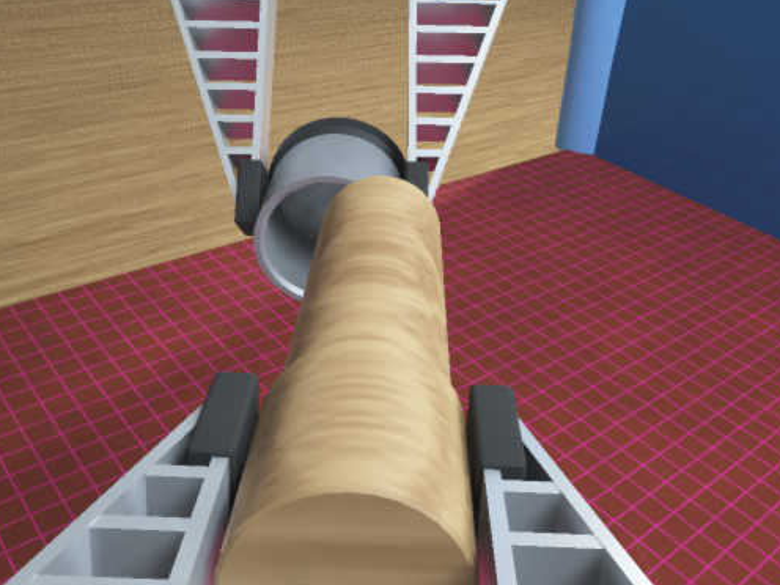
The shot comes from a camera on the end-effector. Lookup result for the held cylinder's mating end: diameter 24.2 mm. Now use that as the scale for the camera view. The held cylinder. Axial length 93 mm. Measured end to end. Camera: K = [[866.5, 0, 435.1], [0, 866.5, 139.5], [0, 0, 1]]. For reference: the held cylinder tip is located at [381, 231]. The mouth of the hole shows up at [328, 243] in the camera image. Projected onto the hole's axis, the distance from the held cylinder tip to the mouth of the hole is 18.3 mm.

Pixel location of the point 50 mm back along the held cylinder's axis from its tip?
[368, 366]

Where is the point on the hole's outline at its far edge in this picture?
[321, 297]

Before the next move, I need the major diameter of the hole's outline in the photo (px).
128 px

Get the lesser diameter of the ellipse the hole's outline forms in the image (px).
111 px

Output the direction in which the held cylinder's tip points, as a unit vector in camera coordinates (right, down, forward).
[-0.02, -0.30, 0.95]

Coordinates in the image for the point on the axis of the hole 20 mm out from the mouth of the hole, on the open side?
[318, 291]

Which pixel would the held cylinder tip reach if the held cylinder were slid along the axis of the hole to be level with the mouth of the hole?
[384, 192]

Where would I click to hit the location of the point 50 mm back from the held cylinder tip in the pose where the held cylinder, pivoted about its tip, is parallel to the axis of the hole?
[367, 390]

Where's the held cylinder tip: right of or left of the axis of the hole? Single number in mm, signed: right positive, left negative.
11

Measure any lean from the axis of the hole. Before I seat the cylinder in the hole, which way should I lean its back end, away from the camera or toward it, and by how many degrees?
Away from the camera, by 5 degrees.

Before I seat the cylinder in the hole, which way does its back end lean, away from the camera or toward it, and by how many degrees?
Toward the camera, by 5 degrees.

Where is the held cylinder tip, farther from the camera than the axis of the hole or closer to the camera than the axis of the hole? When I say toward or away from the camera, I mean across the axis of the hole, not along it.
Closer
